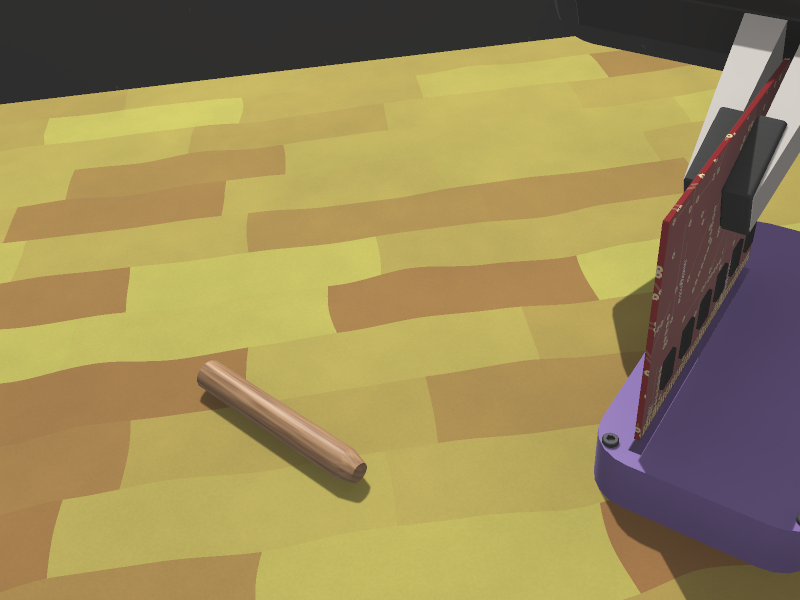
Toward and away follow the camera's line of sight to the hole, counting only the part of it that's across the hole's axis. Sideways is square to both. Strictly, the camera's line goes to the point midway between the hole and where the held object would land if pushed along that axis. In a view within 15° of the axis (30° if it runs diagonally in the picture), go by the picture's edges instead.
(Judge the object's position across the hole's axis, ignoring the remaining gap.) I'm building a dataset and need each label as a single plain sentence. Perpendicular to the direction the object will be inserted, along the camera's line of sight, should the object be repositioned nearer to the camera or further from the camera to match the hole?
It should be repositioned further from the camera.

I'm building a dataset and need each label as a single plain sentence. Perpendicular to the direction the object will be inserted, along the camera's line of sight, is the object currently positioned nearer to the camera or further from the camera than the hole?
It is positioned nearer to the camera.
